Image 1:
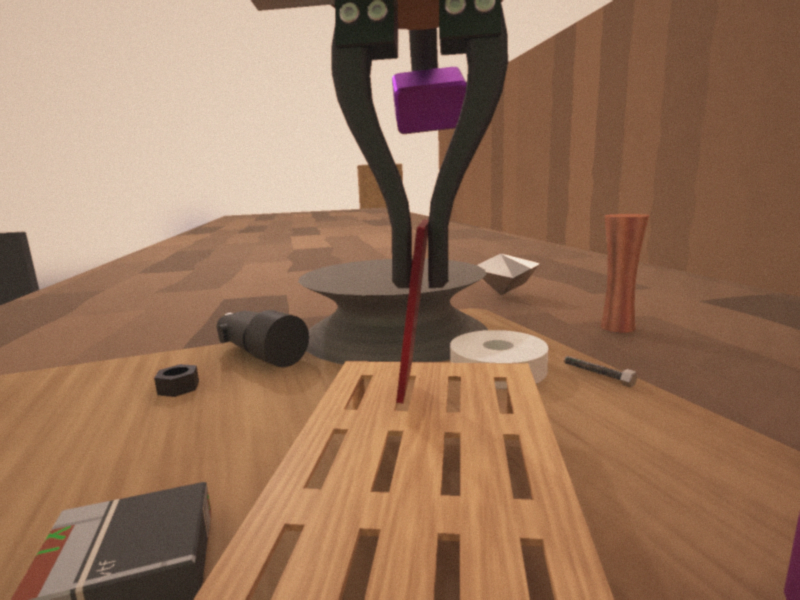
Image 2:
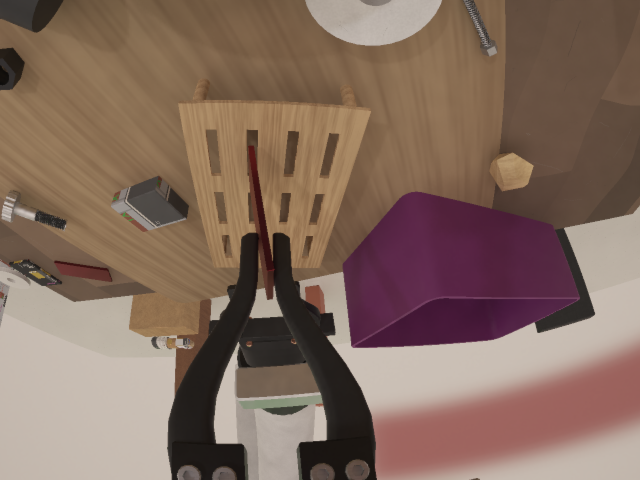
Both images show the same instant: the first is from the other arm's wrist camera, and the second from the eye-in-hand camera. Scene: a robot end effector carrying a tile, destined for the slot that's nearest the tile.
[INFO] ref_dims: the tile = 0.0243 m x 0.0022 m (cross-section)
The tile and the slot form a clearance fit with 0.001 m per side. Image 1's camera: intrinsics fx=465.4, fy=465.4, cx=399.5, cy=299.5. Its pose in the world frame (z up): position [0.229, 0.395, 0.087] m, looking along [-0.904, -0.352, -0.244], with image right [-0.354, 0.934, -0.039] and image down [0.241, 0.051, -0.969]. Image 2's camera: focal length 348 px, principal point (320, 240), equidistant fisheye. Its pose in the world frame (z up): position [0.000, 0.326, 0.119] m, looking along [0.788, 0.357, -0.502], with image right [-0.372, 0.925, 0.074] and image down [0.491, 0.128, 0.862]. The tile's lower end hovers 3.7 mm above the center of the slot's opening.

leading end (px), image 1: (403, 385)
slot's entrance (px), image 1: (406, 391)
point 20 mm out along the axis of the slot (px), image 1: (403, 333)
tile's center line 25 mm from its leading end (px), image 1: (413, 310)
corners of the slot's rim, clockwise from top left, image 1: (404, 375), (416, 375), (408, 411), (393, 410)
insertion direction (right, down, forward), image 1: [0.04, 0.97, 0.24]
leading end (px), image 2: (251, 166)
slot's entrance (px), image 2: (252, 154)
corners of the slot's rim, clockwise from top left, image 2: (246, 129), (258, 129), (257, 176), (247, 176)
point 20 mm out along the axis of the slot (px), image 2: (249, 193)
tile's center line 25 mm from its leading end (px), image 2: (259, 218)
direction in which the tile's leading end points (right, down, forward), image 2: [-0.22, -0.86, 0.47]
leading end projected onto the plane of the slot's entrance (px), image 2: (251, 160)
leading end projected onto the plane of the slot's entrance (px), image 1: (404, 396)
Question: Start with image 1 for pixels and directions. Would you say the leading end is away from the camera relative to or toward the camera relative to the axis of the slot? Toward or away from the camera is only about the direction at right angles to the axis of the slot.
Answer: toward
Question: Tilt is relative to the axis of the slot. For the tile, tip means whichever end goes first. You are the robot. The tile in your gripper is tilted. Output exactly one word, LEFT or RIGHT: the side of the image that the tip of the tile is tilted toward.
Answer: LEFT
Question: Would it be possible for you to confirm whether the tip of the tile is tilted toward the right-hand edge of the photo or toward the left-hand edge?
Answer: It is tilted toward the left-hand edge.
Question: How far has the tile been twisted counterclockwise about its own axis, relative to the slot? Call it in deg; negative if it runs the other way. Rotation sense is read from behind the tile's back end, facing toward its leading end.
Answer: 1
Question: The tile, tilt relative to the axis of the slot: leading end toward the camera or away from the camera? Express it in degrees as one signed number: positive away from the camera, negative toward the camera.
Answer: 1
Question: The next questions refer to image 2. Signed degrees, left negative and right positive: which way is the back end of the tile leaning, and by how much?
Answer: +9°
